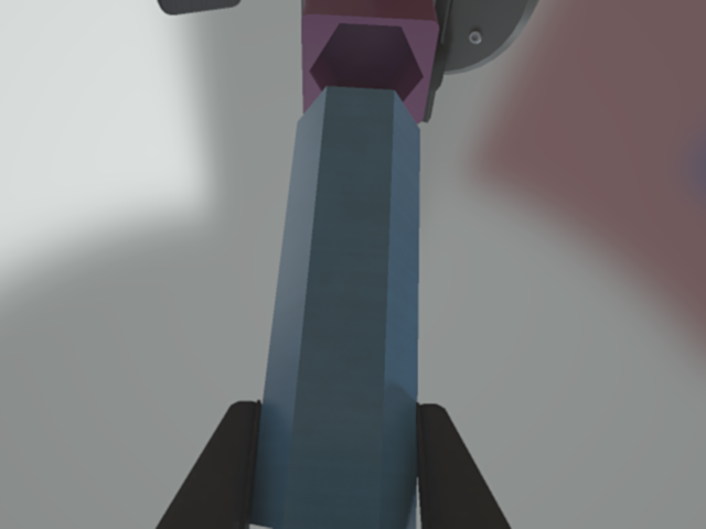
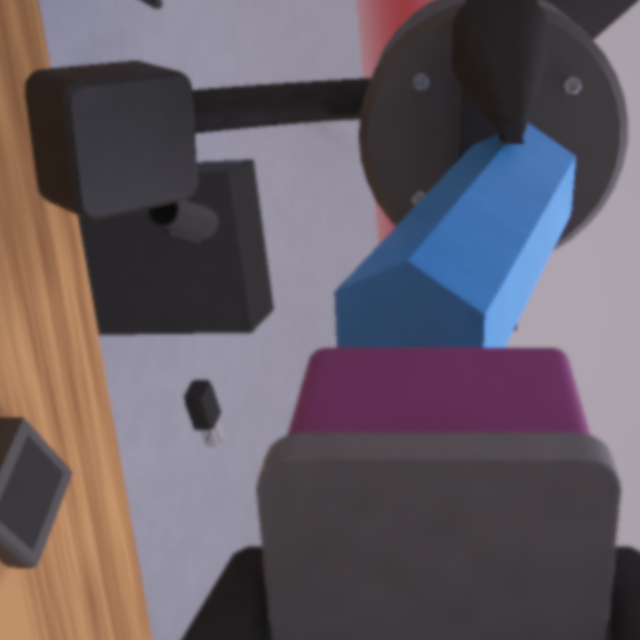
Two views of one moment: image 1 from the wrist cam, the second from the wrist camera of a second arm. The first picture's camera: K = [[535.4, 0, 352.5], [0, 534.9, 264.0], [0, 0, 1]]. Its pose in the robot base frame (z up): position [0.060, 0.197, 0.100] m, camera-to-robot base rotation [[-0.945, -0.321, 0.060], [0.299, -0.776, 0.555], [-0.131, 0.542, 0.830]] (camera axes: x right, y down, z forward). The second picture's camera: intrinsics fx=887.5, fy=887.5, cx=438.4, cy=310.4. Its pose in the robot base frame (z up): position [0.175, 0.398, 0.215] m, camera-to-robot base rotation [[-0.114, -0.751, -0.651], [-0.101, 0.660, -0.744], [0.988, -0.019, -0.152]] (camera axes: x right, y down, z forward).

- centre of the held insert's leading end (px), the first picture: (358, 125)
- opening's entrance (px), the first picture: (366, 74)
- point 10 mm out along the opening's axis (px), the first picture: (367, 93)
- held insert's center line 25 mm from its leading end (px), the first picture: (352, 217)
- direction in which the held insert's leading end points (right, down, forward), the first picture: [0.06, -0.91, 0.40]
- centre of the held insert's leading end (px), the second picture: (407, 343)
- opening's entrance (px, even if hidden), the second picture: (438, 472)
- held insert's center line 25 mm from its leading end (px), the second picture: (451, 281)
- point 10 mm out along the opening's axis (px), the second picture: (438, 431)
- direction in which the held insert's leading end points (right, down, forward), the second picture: [-0.29, 0.43, -0.85]
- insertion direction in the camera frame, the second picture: [0.00, 0.41, -0.91]
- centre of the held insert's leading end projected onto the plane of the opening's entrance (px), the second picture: (400, 455)
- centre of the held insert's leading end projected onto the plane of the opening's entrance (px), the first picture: (358, 56)
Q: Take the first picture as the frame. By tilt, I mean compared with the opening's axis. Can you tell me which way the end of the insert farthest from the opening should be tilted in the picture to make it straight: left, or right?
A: Right
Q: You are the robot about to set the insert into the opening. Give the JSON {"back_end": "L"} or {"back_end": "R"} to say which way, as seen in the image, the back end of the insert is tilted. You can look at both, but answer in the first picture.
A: {"back_end": "L"}
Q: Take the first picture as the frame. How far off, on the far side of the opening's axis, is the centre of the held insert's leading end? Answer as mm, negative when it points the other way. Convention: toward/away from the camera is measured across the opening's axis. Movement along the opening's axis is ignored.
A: -5.3
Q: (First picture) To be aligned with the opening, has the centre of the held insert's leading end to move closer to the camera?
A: no
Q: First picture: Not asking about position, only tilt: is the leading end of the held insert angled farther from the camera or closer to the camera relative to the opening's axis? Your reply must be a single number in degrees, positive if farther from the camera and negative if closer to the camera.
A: -17
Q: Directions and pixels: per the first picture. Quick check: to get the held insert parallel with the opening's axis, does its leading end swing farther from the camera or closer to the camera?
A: farther
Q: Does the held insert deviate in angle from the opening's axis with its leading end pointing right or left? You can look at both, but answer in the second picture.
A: left
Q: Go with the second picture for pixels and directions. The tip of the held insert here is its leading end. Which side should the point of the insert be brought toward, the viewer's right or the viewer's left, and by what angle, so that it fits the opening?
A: The viewer's right, 17°
